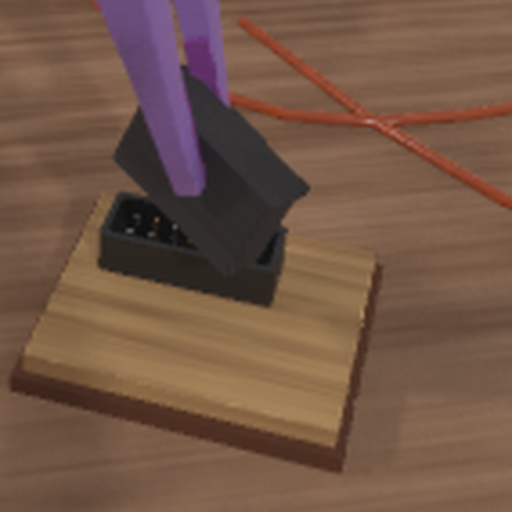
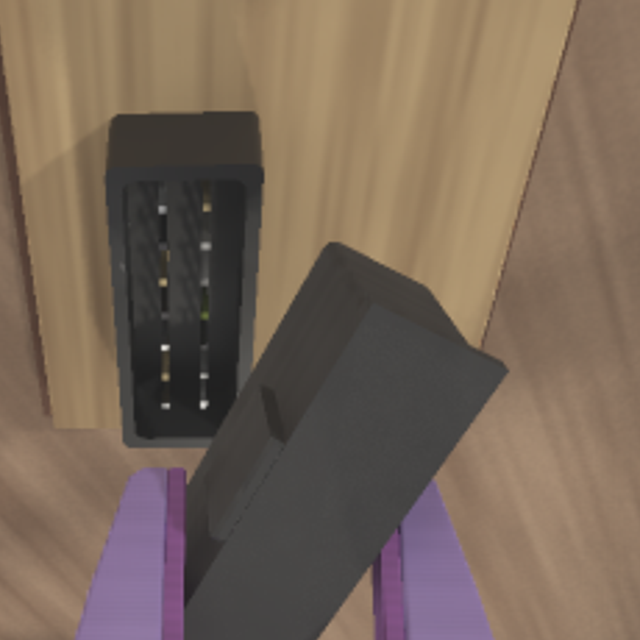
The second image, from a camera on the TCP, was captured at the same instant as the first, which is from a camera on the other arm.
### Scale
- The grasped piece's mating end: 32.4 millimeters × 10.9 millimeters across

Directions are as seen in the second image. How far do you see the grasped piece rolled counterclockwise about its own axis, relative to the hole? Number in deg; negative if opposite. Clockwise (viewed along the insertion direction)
-27
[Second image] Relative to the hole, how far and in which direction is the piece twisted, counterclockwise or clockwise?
It's twisted 27° clockwise.
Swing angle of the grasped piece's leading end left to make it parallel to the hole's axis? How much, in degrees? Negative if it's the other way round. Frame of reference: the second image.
-3
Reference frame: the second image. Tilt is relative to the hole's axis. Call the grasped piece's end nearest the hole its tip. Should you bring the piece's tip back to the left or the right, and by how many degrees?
The right, 3°
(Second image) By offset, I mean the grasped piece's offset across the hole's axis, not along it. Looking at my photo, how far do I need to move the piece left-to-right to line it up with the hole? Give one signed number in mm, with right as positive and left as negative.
-9.9 mm
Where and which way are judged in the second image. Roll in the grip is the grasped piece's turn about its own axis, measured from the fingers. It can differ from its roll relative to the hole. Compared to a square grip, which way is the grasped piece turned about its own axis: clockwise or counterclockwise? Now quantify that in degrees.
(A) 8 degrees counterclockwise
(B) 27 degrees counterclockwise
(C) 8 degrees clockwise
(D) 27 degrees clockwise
D
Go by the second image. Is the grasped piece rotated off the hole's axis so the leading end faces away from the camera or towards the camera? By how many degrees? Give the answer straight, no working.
away, 20 degrees
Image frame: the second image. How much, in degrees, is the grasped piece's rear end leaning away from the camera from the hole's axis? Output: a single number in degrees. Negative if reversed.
-20
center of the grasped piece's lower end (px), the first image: [184, 206]
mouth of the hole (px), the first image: [194, 230]
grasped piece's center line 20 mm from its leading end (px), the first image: [225, 134]
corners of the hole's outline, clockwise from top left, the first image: [123, 196], [280, 230], [268, 266], [107, 230]
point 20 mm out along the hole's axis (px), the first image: [200, 149]
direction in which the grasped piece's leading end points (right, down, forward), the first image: [-0.35, 0.74, 0.58]
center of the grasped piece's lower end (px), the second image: [289, 417]
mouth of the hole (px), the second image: [184, 324]
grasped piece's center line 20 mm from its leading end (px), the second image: [316, 522]
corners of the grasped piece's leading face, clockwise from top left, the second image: [328, 236], [435, 290], [255, 568], [161, 528]
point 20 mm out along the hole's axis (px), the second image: [183, 466]
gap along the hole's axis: 13.5 mm
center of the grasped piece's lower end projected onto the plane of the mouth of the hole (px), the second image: [281, 325]
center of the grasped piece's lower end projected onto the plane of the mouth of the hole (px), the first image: [180, 261]
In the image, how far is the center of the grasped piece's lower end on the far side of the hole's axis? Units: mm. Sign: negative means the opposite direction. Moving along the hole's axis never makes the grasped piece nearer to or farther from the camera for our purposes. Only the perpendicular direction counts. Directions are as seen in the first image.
-9.7
